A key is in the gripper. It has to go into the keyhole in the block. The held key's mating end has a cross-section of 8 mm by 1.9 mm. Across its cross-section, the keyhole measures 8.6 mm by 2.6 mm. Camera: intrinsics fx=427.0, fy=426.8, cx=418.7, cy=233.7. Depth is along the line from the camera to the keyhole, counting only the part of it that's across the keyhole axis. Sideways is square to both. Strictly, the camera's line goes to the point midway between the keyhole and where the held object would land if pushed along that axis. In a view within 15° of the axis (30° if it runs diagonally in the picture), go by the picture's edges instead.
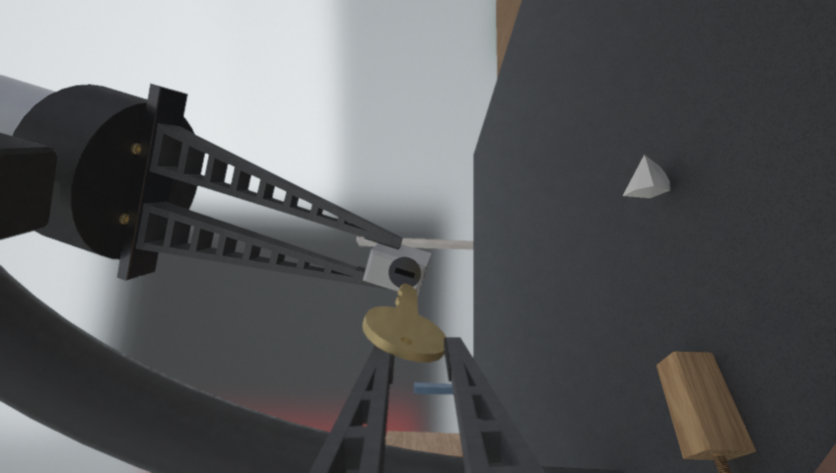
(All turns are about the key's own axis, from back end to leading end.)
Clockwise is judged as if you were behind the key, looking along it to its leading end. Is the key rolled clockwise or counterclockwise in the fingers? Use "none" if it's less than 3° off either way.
clockwise
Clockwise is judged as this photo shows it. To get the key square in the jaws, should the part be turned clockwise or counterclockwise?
counterclockwise
